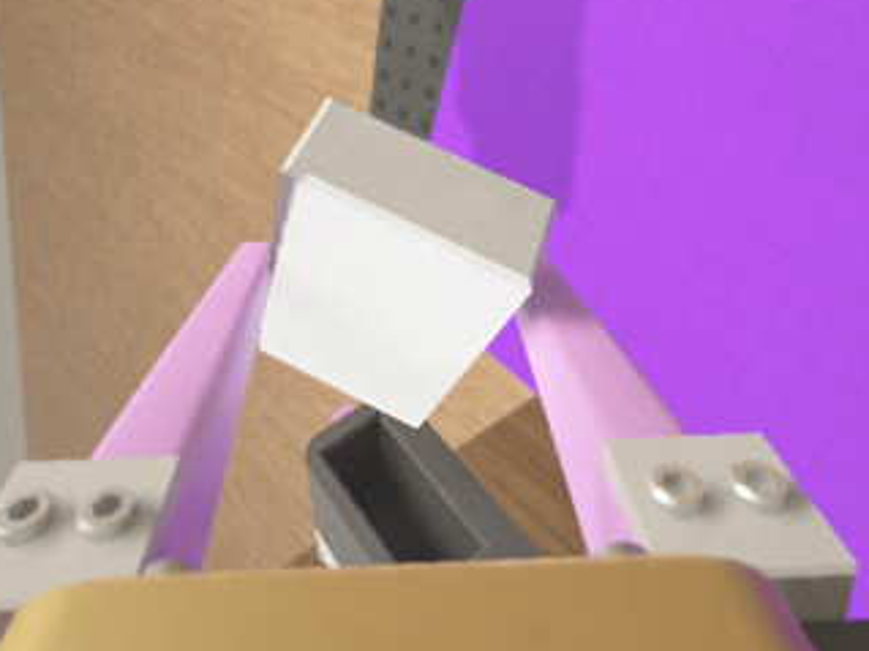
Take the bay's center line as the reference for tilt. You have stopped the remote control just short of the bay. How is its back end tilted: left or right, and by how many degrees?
Right, 10°
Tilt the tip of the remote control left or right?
Right
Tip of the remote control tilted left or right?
Left
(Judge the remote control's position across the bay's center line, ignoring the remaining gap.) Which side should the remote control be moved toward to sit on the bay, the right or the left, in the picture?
right
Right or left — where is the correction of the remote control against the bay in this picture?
Right
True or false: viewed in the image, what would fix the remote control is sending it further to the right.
True
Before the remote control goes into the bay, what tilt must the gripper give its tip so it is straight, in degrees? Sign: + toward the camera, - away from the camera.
+20°
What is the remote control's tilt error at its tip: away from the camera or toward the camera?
The tip is off by 20° away from the camera.
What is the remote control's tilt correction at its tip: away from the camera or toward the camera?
The tip needs 20° toward the camera.
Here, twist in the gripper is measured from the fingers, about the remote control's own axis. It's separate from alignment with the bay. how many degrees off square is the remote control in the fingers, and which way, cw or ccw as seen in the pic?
25° cw
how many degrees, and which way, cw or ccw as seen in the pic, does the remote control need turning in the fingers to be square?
25° ccw
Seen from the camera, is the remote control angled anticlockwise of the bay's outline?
Yes
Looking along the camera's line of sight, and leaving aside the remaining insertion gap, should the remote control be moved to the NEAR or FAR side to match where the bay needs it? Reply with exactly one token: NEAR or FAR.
NEAR
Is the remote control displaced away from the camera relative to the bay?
Yes
